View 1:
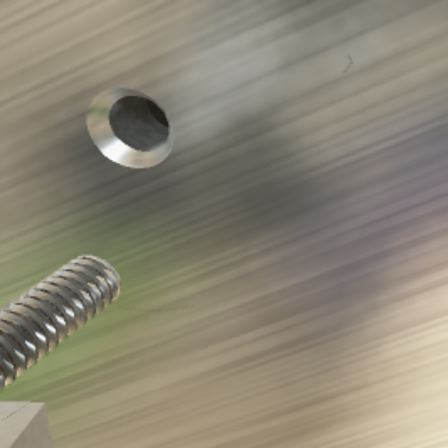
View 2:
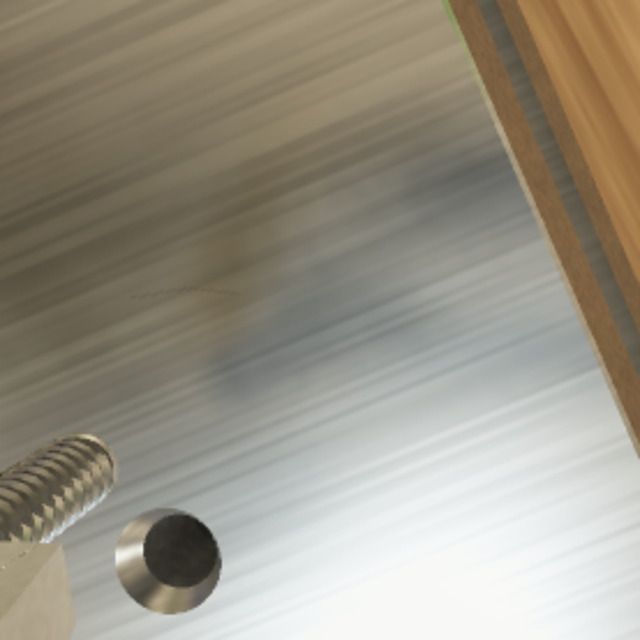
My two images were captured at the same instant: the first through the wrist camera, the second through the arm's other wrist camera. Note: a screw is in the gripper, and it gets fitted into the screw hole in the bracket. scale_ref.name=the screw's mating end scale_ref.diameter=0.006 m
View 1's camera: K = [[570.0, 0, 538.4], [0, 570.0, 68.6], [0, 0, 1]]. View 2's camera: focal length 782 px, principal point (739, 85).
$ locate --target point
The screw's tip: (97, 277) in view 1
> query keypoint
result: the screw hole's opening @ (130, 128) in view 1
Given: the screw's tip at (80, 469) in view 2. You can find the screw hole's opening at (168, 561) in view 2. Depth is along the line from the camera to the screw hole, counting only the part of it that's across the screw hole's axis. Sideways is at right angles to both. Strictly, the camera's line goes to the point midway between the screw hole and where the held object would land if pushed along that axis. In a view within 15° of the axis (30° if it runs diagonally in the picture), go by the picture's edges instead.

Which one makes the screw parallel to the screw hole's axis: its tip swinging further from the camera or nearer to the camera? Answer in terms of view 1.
Further
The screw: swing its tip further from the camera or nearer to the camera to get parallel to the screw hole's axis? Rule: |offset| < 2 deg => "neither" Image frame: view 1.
Further
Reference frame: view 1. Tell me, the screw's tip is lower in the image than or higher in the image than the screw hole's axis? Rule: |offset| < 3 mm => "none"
Lower
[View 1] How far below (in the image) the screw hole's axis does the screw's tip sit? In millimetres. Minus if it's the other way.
10.7
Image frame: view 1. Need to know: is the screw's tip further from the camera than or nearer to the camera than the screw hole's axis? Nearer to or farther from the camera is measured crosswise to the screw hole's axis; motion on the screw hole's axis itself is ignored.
Further
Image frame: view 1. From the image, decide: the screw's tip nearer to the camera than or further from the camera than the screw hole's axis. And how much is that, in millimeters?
Further, 7.2 mm
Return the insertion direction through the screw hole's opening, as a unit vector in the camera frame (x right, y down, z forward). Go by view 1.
[0.02, -0.30, 0.95]
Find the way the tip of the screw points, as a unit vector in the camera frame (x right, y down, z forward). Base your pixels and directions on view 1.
[0.15, -0.30, 0.94]
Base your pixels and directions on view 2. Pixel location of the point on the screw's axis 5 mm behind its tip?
(27, 505)
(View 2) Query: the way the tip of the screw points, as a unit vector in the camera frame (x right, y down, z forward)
[-0.10, -0.03, 1.00]
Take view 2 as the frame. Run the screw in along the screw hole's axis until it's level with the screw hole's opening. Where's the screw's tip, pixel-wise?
(165, 417)
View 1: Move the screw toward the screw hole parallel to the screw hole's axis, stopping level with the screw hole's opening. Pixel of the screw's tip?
(153, 230)
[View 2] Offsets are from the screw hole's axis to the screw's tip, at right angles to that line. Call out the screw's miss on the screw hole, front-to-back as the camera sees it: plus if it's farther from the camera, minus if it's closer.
-7.6 mm
